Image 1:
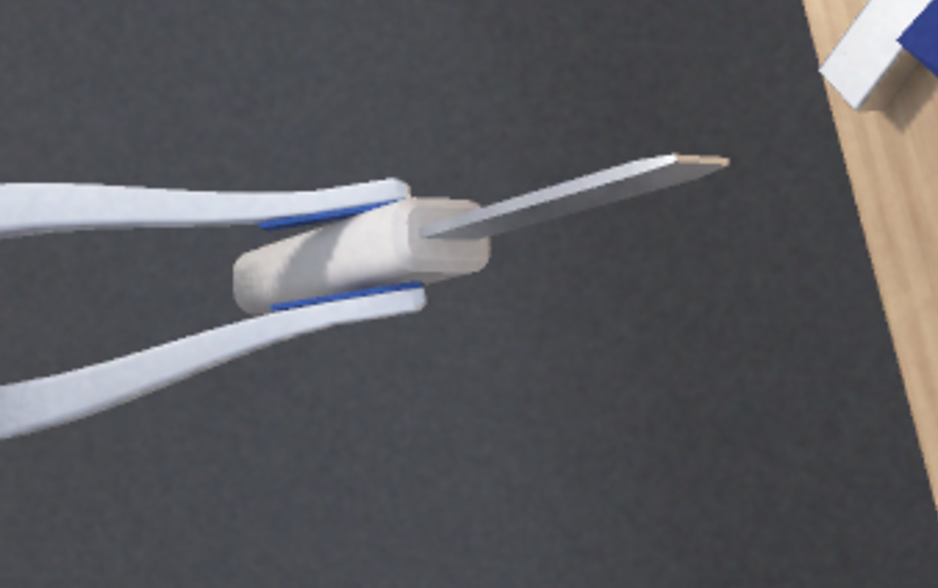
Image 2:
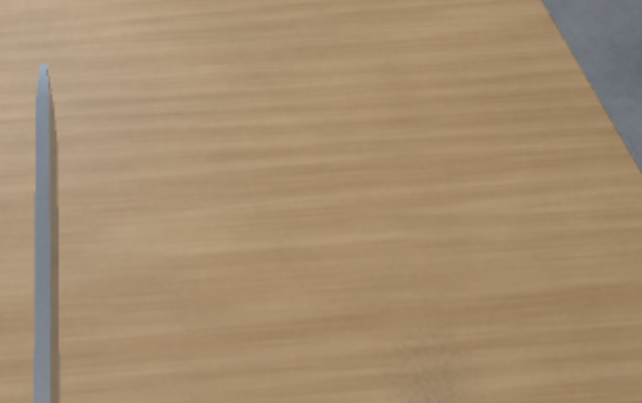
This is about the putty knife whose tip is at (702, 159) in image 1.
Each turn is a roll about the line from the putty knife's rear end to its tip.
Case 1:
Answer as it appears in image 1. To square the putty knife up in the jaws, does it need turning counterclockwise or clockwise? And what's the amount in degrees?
Counterclockwise, 6°
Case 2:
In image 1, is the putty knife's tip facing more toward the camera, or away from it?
Toward
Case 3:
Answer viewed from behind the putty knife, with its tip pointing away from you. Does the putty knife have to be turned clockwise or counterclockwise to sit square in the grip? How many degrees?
Clockwise, 6°
